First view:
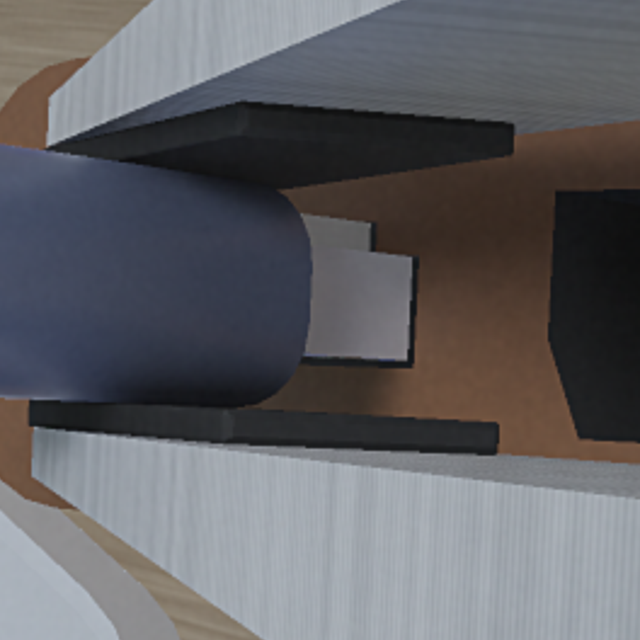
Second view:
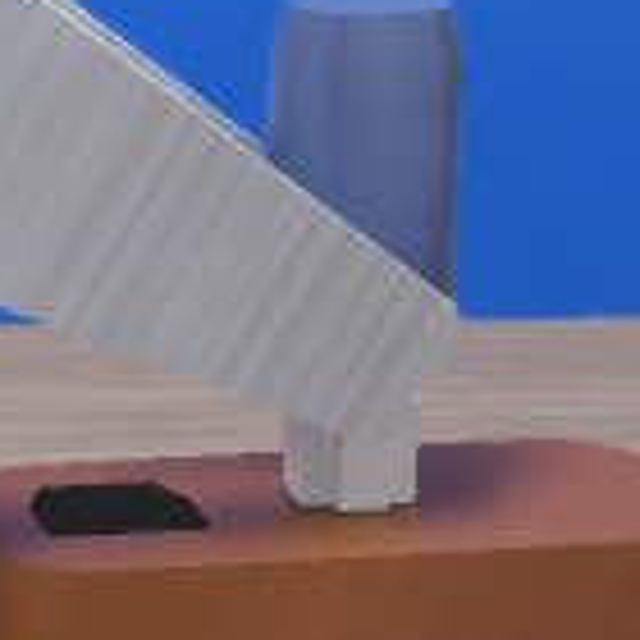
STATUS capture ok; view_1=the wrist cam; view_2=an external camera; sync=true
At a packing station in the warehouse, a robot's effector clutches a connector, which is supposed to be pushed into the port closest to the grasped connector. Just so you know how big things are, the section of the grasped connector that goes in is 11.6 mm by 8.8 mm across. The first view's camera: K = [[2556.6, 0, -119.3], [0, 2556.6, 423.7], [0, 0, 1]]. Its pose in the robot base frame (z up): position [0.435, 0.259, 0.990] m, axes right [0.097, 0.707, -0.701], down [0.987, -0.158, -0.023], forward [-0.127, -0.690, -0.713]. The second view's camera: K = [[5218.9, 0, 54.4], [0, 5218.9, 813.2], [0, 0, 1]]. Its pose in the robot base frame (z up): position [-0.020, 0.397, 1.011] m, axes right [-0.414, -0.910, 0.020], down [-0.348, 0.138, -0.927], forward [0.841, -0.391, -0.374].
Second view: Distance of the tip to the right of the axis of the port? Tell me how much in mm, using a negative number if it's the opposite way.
0.0
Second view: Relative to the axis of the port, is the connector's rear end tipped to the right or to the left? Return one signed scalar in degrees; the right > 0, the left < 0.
0
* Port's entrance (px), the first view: [336, 310]
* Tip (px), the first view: [336, 307]
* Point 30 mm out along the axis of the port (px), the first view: [36, 282]
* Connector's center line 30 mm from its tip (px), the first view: [36, 279]
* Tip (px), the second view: [348, 494]
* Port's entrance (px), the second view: [348, 495]
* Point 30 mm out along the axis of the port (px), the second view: [361, 198]
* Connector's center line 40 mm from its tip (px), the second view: [364, 95]
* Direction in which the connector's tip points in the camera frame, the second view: [-0.02, 0.93, 0.37]
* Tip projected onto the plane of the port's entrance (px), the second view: [348, 496]
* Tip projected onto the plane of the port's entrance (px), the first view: [337, 307]
